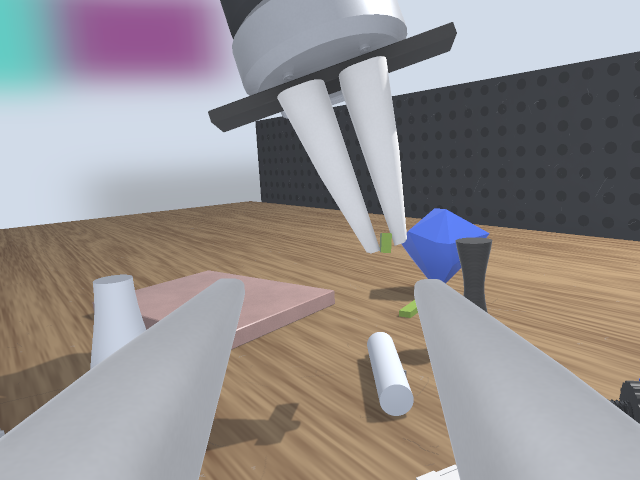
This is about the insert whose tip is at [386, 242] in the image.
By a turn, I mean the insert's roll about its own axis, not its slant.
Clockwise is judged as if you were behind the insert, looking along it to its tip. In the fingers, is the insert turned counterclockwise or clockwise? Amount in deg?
counterclockwise, 21°
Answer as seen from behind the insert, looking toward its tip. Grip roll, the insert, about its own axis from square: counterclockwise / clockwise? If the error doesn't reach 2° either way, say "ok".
counterclockwise
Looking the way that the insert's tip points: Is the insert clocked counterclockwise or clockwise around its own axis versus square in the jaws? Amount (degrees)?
counterclockwise, 21°
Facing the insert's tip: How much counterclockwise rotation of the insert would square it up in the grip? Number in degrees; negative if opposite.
21
